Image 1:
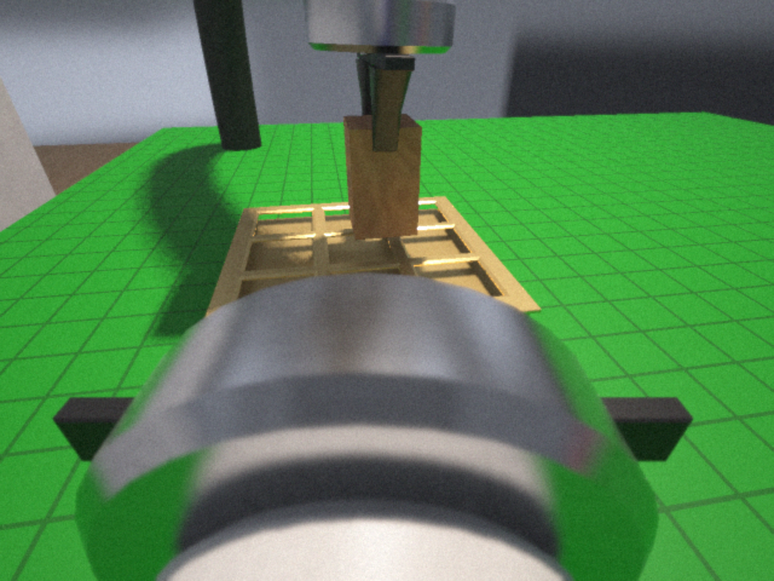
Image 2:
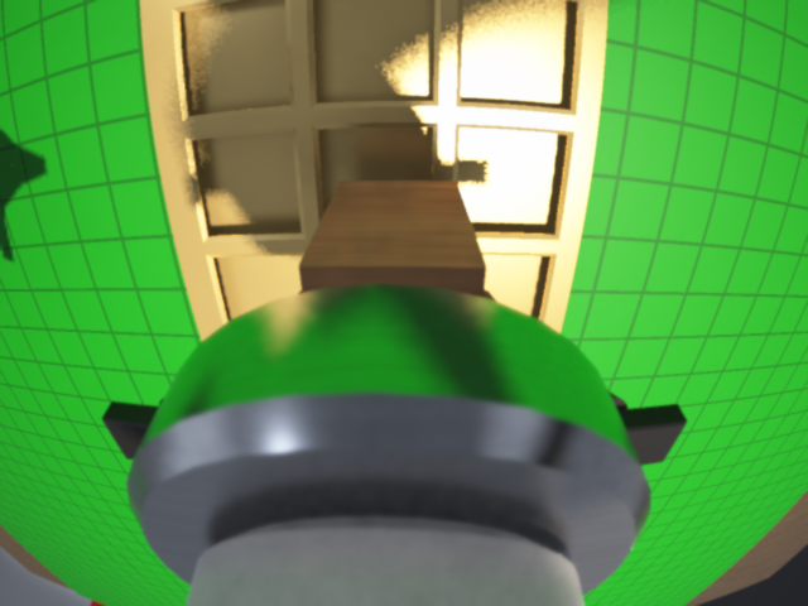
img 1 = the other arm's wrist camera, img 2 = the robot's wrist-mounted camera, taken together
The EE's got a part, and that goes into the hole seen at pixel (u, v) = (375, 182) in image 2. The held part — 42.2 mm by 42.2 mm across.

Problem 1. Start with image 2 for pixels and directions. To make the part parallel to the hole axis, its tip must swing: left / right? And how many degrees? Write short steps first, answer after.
Tip at (398, 233)
30 mm back along its center line: (396, 270)
If it were straight, that would be at (397, 270)
The difference has a component of 1.1 px left
At about 3.13 px/mm, that's 1.1 / 3.13 = 0.4 mm
Its tail end leans asin(0.4 / 30) = 1° that way, so its tip points right
Final answer: Left, 1 deg
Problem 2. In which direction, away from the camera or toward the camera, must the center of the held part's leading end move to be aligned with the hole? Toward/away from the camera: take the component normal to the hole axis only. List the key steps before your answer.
Image 2: tip at (398, 233), hole at (375, 182)
Image 1: tip at (381, 224), hole at (359, 245)
Let g be the gap along the axis, d the offset away from image 2's camera, and s the offset to the right in image 2
s ≈ 10.7 mm
In image 2 it looks 17.3 mm out along the axis: 0.29 g + 0.95 d - 0.1 s = 17.3
In image 1 it looks 14.1 mm out along the axis: 0.9 g - 0.01 d + 0.44 s = 14.1
Solving: g = 10.6 mm, d = 16.1 mm
Final answer: Toward
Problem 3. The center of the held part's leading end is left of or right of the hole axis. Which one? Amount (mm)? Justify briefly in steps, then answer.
Tip at (398, 233), hole at (375, 182)
Gap along the axis ≈ 10.5 mm
Pushed straight in, it lands at (399, 223)
Its miss has a component of 27.3 px right
Scale that way ≈ 2.54 px/mm
Offset = 27.3 / 2.54 = 10.7 mm
Final answer: Right, 10.7 mm
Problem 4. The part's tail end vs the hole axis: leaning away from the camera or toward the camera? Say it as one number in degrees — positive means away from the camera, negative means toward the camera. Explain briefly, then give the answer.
Tip at (398, 233)
30 mm back along its center line: (396, 270)
If it were straight, that would be at (397, 270)
The difference has a component of 0.5 px toward the camera
At about 2.76 px/mm, that's 0.5 / 2.76 = 0.2 mm
Its tail end leans asin(0.2 / 30) = 0° that way
Final answer: 0
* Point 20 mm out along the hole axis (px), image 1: (358, 218)
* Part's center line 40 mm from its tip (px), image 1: (380, 168)
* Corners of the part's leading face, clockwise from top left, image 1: (349, 215), (404, 211), (417, 235), (355, 240)
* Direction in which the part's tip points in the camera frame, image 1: [0.00, 0.83, 0.55]
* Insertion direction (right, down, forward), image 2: [0.00, -0.53, 0.85]
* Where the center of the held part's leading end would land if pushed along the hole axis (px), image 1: (381, 238)
